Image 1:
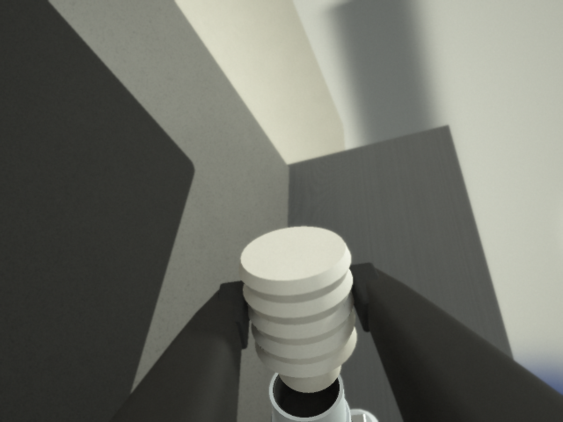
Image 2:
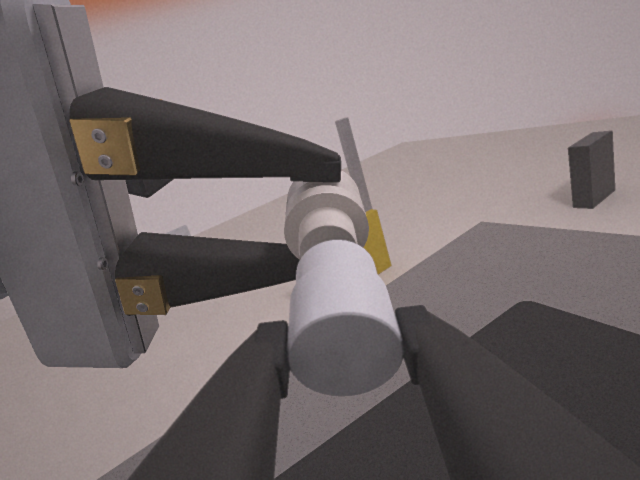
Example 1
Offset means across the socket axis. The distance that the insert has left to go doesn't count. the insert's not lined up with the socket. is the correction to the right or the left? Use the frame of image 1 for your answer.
to the left

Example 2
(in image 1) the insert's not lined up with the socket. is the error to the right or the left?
to the right

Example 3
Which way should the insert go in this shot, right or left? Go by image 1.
It should go left.

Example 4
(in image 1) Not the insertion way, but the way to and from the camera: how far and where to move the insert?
2 mm farther from the camera

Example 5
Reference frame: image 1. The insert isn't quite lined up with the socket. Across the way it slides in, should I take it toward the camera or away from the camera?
away

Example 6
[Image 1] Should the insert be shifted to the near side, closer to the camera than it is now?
No
